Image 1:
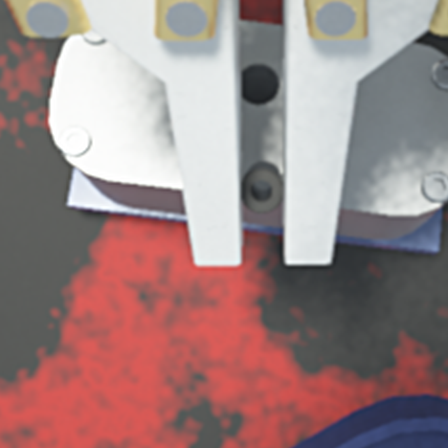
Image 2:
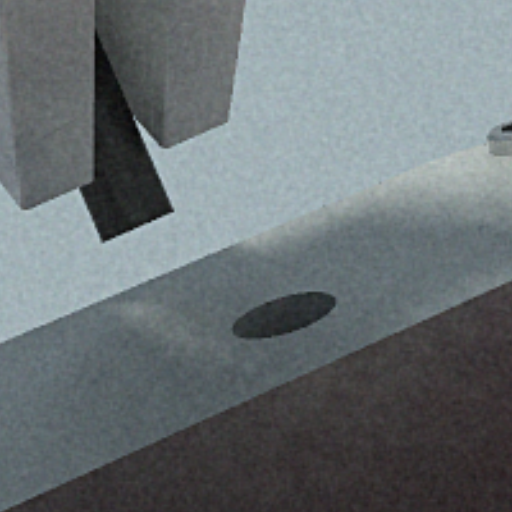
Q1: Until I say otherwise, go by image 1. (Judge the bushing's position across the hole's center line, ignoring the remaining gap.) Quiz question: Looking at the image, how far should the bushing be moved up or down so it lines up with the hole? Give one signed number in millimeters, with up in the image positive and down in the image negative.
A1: +18.0 mm

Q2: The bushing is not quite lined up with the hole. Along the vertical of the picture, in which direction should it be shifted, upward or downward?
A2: Upward

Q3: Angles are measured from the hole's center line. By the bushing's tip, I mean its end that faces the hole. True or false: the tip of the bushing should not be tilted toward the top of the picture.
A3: True

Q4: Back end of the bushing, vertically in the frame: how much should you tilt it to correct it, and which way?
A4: 16°, up

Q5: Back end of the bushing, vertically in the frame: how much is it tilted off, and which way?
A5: 16°, down

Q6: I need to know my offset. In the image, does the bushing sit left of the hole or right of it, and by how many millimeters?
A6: Right of it, 1.1 mm

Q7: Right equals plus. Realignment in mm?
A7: -1.1 mm

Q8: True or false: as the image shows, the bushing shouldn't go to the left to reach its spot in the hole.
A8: False
